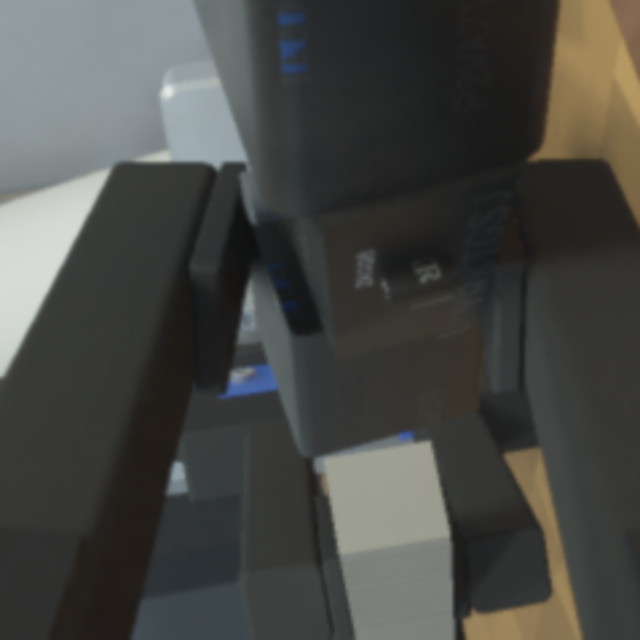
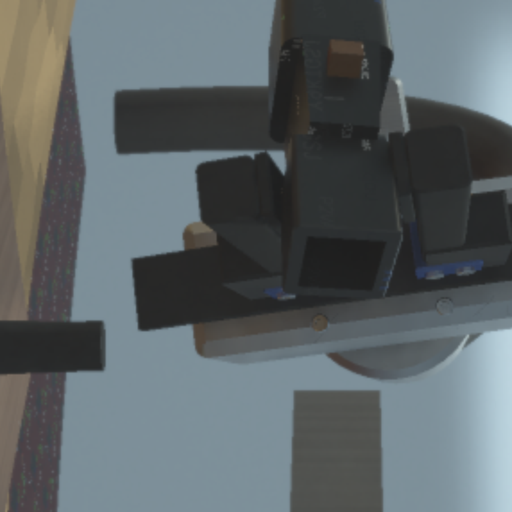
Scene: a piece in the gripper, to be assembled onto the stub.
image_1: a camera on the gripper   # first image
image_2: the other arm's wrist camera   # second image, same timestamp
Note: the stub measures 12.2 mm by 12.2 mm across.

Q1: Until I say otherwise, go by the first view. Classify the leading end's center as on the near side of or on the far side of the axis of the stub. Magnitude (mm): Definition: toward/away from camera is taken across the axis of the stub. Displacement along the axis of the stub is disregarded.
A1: Far side, 1.1 mm
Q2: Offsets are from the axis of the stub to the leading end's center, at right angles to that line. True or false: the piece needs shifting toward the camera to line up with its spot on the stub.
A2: True
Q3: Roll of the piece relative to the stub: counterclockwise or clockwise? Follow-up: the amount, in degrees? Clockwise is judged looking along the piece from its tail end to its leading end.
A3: Counterclockwise, 9°
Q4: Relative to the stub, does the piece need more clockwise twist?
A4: Yes.
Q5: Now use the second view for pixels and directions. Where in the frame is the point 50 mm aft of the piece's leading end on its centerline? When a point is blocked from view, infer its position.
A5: (327, 70)
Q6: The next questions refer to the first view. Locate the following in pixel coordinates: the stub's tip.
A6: (385, 497)
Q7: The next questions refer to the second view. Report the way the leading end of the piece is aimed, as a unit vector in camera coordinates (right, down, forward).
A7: [0.06, 0.82, -0.57]
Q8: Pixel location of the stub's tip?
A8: (337, 412)
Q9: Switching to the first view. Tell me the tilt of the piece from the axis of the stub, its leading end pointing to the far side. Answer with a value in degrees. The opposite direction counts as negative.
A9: -1
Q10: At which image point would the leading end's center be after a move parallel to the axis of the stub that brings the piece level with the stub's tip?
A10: (380, 489)
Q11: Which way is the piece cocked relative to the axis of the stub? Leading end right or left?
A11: Left
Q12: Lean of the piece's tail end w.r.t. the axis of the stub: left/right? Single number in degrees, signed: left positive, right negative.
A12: -3
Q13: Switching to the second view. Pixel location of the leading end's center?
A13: (341, 264)
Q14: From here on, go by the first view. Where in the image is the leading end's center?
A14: (364, 363)
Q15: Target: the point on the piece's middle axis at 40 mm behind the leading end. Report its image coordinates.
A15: (359, 78)
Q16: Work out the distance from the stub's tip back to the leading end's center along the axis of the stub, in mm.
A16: 27.5 mm
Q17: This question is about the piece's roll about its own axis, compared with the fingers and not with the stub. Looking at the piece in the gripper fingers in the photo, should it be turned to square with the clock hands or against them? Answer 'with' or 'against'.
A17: with
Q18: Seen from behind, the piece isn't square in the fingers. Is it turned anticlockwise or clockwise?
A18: anticlockwise
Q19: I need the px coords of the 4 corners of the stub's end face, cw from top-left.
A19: (323, 458), (430, 441), (450, 535), (339, 554)
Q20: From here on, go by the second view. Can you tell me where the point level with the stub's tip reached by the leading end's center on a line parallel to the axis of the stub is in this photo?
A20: (340, 408)
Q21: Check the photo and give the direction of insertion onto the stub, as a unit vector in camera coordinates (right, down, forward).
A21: [0.00, 0.82, -0.58]
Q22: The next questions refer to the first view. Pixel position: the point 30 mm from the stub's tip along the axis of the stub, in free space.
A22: (369, 358)
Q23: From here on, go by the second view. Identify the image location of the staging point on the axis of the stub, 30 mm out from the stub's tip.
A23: (338, 257)
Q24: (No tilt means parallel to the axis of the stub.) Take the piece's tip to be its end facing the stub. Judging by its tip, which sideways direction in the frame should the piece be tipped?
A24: Left
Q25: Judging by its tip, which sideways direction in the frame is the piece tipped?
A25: Right
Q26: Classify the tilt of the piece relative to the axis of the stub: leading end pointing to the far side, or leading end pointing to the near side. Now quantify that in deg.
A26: Far side, 1°
